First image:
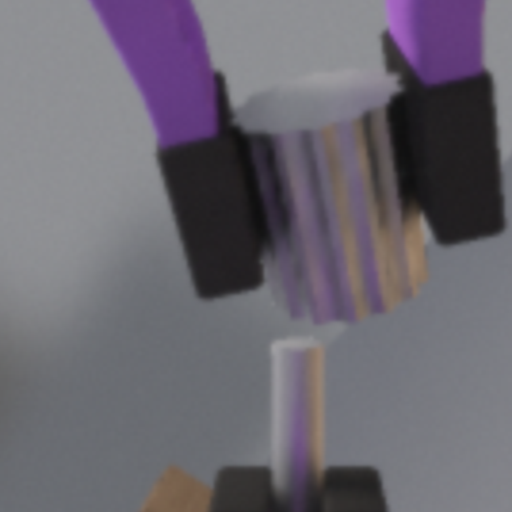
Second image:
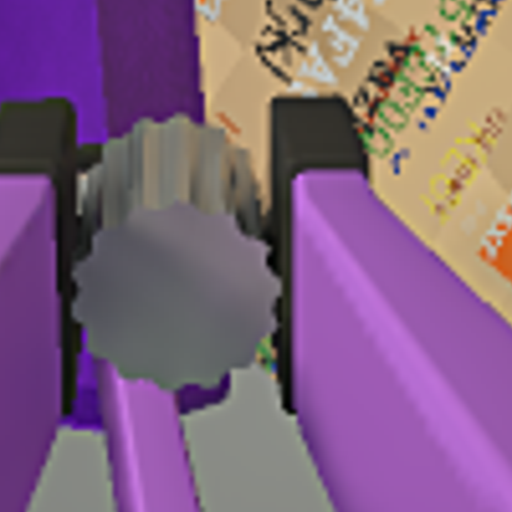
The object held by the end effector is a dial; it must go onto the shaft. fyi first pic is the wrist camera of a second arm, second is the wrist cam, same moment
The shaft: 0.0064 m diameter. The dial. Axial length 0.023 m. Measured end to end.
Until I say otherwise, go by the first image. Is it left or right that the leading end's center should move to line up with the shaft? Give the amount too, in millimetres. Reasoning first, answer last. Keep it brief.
Leading end at [350, 283], shaft at [298, 343]
Gap along the axis ≈ 7.1 mm
Pushed straight on, it lands at [349, 340]
Its miss has a component of 51.2 px right
Scale that way ≈ 7.98 px/mm
Offset = 51.2 / 7.98 = 6.4 mm
=> Left, 6.4 mm
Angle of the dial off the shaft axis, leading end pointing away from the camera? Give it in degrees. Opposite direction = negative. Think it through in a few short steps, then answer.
If it were straight, the dial would be seen about 82° from end-on
It's seen about 63° from end-on
Its tail end leans 82 - 63 = 19° closer to the camera, so its leading end points farther from the camera
=> 19
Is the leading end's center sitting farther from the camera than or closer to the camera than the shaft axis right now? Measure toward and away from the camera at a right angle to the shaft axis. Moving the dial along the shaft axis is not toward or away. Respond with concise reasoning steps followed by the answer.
Leading end at [350, 283], shaft at [298, 343]
Gap along the axis ≈ 7.1 mm
Pushed straight on, it lands at [349, 340]
Its miss has a component of 3.6 px farther from the camera
Scale that way ≈ 1.59 px/mm
Offset = 3.6 / 1.59 = 2.3 mm
=> Farther
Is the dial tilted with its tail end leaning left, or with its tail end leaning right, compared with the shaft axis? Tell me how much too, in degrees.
Left, 11°
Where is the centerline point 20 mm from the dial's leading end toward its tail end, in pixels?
[320, 126]
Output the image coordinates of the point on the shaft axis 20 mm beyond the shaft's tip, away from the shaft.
[298, 177]
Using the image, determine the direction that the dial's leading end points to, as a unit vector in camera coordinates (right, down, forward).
[0.20, 0.79, 0.58]
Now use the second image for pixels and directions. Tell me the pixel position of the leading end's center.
[173, 199]
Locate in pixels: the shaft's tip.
[104, 213]
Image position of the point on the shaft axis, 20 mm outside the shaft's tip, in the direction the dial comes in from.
[137, 232]
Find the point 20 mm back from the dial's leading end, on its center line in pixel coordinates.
[175, 283]
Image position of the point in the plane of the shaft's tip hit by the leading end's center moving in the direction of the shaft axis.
[160, 194]
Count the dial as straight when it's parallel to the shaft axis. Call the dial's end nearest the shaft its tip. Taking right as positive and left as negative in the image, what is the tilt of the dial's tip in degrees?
11°
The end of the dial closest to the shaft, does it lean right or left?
It leans right.
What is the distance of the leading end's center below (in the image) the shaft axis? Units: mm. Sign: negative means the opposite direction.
-2.1
